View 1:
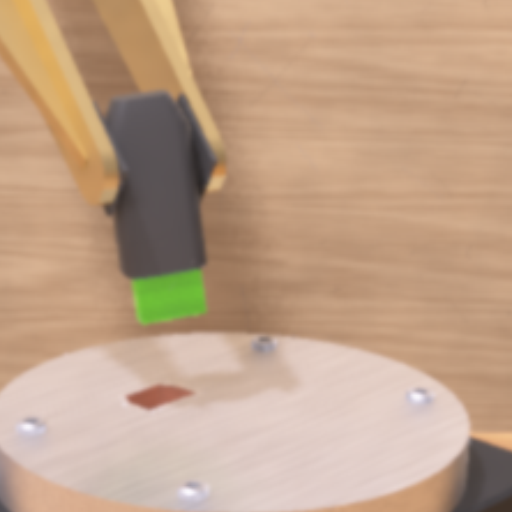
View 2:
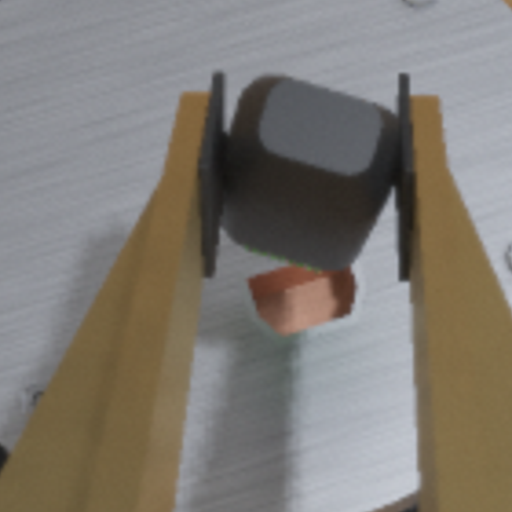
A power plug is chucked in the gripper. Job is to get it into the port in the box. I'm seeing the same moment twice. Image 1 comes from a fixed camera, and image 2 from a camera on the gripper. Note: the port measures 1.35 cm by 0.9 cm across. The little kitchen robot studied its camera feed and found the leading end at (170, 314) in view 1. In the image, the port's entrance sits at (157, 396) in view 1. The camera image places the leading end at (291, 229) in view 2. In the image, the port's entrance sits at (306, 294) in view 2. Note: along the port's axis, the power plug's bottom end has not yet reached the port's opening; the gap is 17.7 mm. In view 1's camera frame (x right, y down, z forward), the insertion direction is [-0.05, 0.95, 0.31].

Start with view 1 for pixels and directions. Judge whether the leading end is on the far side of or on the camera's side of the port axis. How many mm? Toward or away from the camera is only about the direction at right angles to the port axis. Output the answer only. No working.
camera's side, 1.3 mm
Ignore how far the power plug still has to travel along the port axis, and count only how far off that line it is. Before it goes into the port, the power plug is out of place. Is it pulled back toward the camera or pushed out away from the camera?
Pulled back
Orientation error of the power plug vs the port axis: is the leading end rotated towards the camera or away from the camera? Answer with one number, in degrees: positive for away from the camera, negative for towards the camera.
-5
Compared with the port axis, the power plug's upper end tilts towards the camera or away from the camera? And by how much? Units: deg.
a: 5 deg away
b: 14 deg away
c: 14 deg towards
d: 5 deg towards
a
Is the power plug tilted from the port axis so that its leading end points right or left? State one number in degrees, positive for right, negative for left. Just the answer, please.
8
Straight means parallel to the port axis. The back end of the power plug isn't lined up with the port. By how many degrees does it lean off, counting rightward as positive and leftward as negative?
-8°
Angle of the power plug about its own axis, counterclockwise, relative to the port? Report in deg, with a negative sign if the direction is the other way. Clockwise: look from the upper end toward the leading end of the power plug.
-34
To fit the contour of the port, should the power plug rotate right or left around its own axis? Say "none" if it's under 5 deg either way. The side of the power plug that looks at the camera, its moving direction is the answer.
right
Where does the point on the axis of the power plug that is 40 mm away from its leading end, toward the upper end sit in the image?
(142, 113)
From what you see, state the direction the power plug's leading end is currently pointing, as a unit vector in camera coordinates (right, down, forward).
[0.11, 0.97, 0.23]
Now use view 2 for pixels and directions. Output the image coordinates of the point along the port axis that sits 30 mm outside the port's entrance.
(301, 207)
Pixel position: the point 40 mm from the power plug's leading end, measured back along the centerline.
(317, 137)
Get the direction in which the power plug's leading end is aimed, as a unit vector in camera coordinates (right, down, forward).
[-0.08, 0.32, 0.94]
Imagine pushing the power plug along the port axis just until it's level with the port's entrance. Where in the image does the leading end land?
(294, 278)
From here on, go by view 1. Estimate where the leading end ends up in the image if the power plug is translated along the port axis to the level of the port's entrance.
(169, 398)
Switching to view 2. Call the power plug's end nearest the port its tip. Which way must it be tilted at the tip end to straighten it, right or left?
right
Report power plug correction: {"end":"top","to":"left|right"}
{"end":"top","to":"left"}
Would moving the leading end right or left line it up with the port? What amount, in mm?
right, 1.3 mm
